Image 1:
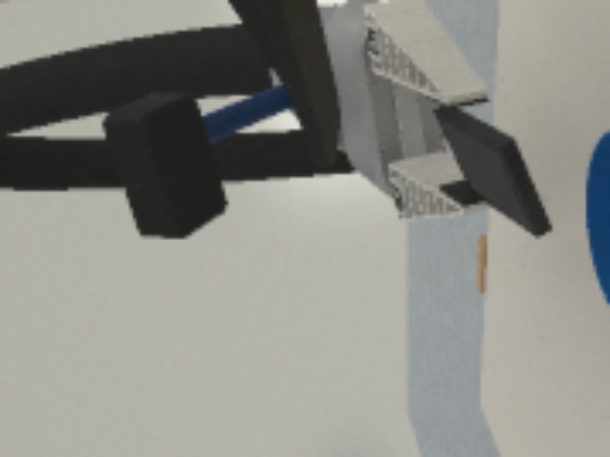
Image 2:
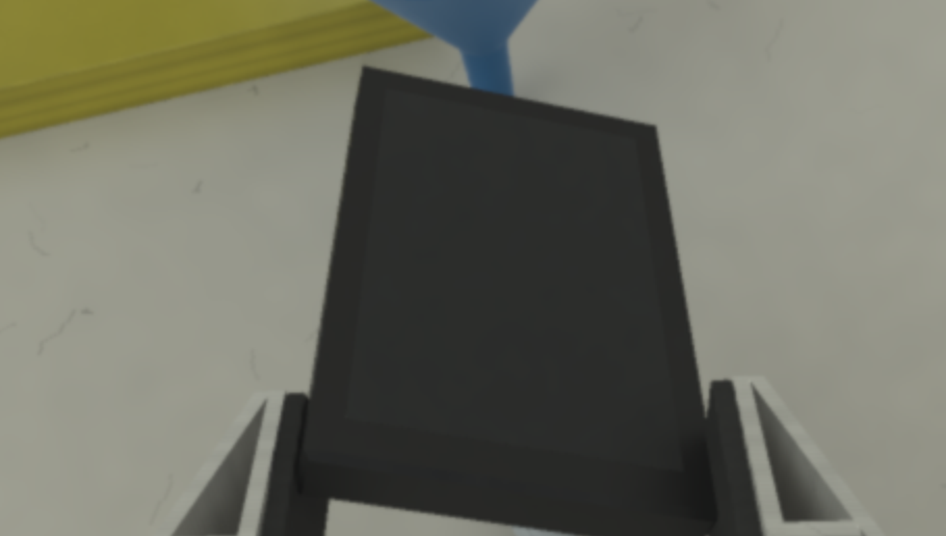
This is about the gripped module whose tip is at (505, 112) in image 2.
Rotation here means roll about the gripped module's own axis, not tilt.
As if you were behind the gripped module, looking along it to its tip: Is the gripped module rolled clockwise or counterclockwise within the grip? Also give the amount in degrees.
clockwise, 17 deg
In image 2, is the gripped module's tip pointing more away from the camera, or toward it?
away
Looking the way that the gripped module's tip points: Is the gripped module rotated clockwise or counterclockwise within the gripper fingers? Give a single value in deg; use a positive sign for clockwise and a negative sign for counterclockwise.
17
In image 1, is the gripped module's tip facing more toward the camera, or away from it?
toward
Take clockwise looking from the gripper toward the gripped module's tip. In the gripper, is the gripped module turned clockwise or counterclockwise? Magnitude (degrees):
clockwise, 17 deg
